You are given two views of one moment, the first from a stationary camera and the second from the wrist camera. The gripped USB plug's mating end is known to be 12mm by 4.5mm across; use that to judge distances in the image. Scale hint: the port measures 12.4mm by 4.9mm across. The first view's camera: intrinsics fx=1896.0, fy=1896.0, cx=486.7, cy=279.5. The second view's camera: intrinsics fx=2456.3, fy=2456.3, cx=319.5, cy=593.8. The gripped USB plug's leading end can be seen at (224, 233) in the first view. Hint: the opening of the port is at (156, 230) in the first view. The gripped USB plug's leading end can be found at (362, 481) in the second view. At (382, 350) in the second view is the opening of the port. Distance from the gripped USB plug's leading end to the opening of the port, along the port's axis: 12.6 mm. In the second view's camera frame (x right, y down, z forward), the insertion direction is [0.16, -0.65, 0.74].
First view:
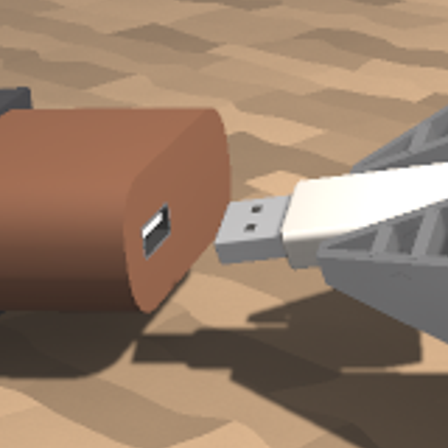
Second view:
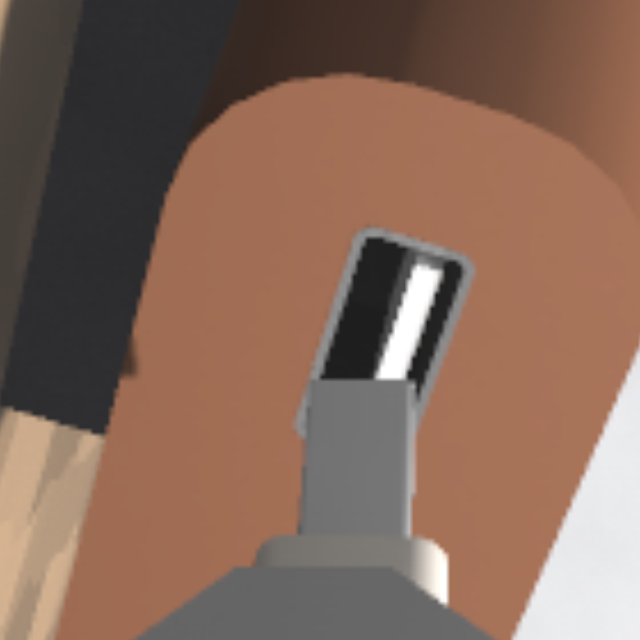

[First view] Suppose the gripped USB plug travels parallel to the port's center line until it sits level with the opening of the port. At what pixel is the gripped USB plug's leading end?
(152, 233)
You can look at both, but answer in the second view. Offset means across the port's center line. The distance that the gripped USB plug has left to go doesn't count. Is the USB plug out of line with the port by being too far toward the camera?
Yes
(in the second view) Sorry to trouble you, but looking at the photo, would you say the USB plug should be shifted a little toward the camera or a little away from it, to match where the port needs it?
away
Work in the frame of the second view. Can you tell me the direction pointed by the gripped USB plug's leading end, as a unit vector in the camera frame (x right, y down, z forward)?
[0.05, -0.69, 0.72]
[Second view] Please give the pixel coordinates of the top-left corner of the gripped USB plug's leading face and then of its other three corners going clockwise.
(309, 374), (415, 376), (410, 581), (312, 578)
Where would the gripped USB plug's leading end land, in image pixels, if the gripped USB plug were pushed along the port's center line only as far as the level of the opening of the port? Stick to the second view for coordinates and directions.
(399, 320)
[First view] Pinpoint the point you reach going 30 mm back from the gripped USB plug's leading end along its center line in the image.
(399, 212)
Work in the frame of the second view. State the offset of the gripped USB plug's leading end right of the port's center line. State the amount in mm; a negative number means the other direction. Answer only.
0.5
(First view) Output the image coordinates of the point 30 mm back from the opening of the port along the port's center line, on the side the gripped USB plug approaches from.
(330, 231)
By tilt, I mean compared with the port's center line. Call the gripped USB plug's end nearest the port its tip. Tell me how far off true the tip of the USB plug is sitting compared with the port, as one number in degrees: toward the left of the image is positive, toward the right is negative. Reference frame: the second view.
7°
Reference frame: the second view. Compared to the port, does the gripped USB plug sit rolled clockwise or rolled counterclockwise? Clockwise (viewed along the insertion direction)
counterclockwise
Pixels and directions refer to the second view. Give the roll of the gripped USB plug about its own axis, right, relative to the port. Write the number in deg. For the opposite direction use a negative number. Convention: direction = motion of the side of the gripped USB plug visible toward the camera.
-15
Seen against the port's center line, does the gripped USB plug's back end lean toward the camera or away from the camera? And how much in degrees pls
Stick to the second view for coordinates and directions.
away, 2°
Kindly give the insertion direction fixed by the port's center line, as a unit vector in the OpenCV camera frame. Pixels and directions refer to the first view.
[-0.98, -0.01, 0.18]
